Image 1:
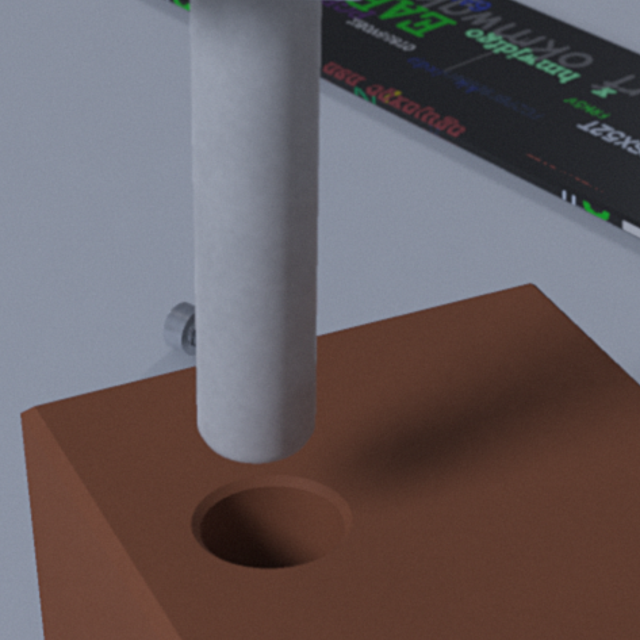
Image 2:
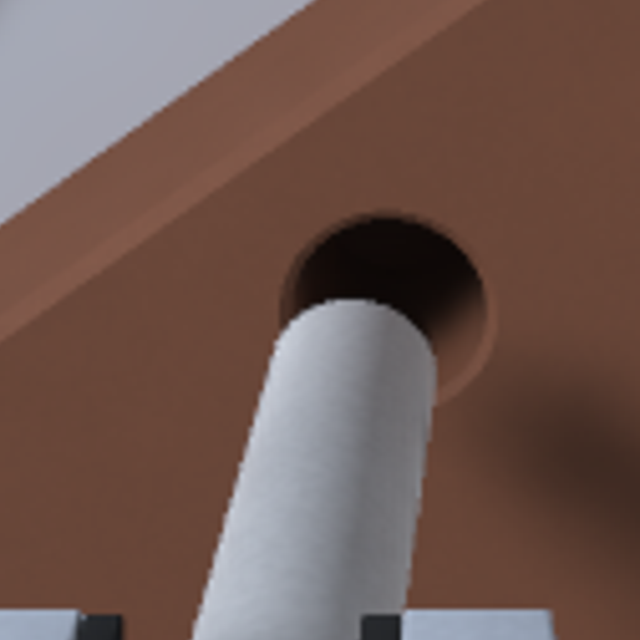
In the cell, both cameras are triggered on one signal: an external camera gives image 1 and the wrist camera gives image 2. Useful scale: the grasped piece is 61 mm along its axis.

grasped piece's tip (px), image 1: [256, 431]
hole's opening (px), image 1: [271, 520]
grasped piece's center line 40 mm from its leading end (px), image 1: [255, 33]
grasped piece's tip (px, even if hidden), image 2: [355, 368]
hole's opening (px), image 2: [389, 314]
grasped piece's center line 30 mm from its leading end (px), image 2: [304, 608]
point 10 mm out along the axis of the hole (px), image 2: [383, 370]
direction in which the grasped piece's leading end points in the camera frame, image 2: [0.02, -0.43, 0.90]
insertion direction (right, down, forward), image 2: [-0.02, -0.39, 0.92]
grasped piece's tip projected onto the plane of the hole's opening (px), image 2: [363, 307]
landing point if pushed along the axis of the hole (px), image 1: [261, 530]
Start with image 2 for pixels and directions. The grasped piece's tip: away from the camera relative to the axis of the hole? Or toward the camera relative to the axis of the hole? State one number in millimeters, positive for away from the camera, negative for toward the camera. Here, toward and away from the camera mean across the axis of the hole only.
0
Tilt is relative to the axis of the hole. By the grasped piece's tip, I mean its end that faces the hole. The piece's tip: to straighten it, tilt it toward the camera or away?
Away, by 3°.
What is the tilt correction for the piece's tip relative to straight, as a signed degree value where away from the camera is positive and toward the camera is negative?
+3°
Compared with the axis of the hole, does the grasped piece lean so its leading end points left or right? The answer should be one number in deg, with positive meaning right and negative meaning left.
2
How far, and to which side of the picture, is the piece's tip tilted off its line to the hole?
2° to the right
